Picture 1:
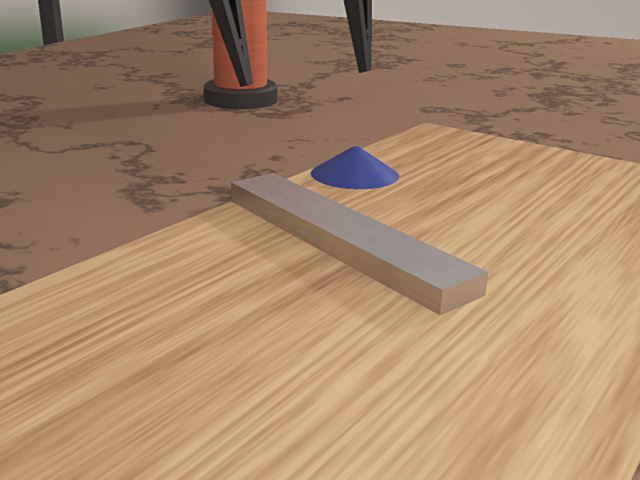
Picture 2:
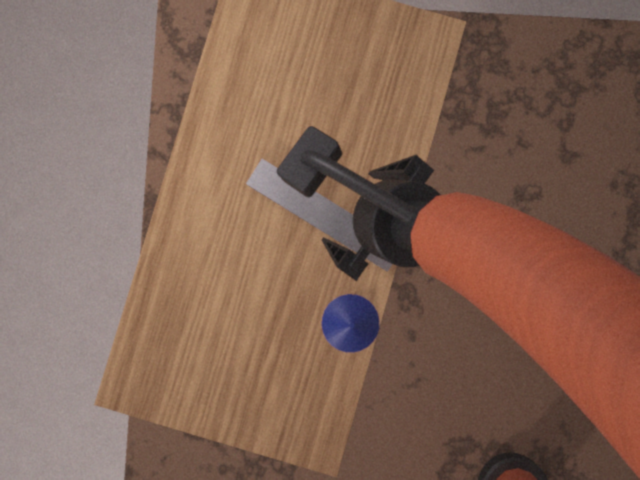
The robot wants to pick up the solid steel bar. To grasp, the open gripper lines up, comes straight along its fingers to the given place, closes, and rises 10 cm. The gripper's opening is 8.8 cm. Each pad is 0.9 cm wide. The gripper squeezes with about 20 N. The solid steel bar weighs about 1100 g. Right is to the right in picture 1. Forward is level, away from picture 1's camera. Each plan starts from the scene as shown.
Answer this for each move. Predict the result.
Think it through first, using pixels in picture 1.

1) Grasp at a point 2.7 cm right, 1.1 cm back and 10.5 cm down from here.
Open fingertips: [291, 249] and [393, 222]
Their height above the table: 0.6 cm
Way in: clear.
The fingers overlap it by 1.3 cm from their tips.
Width at the pads: 4.0 cm
Once gripped, the pads press on it head-on.
Weight: about 1100 g
Center of mass: [342, 231]
The pads can hold that.
Answer: It's held firmly, and lifts cleanly.

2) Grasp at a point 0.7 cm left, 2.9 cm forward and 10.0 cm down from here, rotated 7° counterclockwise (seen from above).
Open fingertips: [250, 220] and [341, 193]
Their height above the table: 1.1 cm
Way in: clear.
The fingers overlap it by 0.7 cm from their tips.
Width at the pads: 4.0 cm
Once gripped, the pads press on it head-on.
Weight: about 1100 g
Center of mass: [342, 231]
That's more twist than the pads can resist.
Answer: It swings in the fingers, since they grip too far from its center of mass.

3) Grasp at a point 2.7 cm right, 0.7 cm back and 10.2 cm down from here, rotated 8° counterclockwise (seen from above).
Open fingertips: [298, 246] and [388, 214]
Their height above the table: 0.9 cm
Way in: clear.
The fingers overlap it by 0.9 cm from their tips.
Width at the pads: 4.0 cm
Once gripped, the pads press on it about 5° from head-on.
Weight: about 1100 g
Center of mass: [342, 231]
The pads can hold that.
Answer: It's held firmly, and lifts cleanly.

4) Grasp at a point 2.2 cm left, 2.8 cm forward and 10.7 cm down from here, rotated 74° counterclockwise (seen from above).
Open fingertips: [261, 195] and [294, 238]
Their height above the table: 0.4 cm
Way in: a finger hits the solid steel bar at [249, 180].
Answer: A finger hits the solid steel bar on the way in.

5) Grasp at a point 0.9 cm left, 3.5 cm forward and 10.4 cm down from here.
Open fingertips: [243, 219] and [342, 197]
Their height above the table: 0.7 cm
Way in: clear.
The fingers overlap it by 1.1 cm from their tips.
Width at the pads: 4.0 cm
Once gripped, the pads press on it head-on.
Weight: about 1100 g
Center of mass: [342, 231]
That's more twist than the pads can resist.
Answer: It swings in the fingers, since they grip too far from its center of mass.

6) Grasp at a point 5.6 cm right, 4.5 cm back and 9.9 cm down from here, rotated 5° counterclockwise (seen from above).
Open fingertips: [342, 267] and [438, 232]
Their height above the table: 1.2 cm
Way in: clear.
The fingers overlap it by 0.6 cm from their tips.
Width at the pads: 3.9 cm
Once gripped, the pads press on it head-on.
Weight: about 1100 g
Center of mass: [342, 231]
That's more twist than the pads can resist.
Answer: It swings in the fingers, since they grip too far from its center of mass.

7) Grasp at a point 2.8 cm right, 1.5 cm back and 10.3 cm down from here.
Open fingertips: [293, 248] and [396, 221]
Their height above the table: 0.8 cm
Way in: clear.
The fingers overlap it by 1.0 cm from their tips.
Width at the pads: 4.0 cm
Once gripped, the pads press on it head-on.
Weight: about 1100 g
Center of mass: [342, 231]
The pads can hold that.
Answer: It's held firmly, and lifts cleanly.

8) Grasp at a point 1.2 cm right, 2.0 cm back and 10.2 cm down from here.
Open fingertips: [268, 250] and [375, 222]
Their height above the table: 0.9 cm
Way in: clear.
The fingers overlap it by 0.9 cm from their tips.
Width at the pads: 3.9 cm
Once gripped, the pads press on it head-on.
Weight: about 1100 g
Center of mass: [342, 231]
The pads can hold that.
Answer: It's held firmly, and lifts cleanly.
